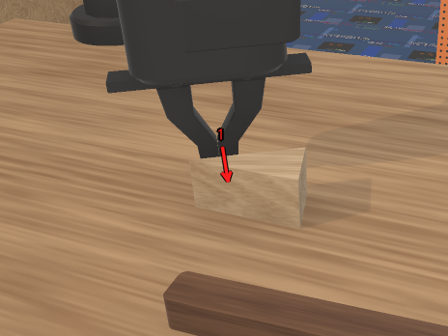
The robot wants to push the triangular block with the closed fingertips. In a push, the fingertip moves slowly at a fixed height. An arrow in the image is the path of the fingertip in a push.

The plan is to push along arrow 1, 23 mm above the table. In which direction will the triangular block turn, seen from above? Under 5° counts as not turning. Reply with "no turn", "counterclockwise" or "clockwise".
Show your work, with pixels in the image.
The push goes from [222, 147] to [227, 180].
In the image, it goes mostly down.
The center of mass is at [265, 186]. Projected to the push's height, it's at [264, 169].
The push's line passes left of the center of mass.
Pushing down, left of the center of mass, turns it counterclockwise.
Answer: counterclockwise
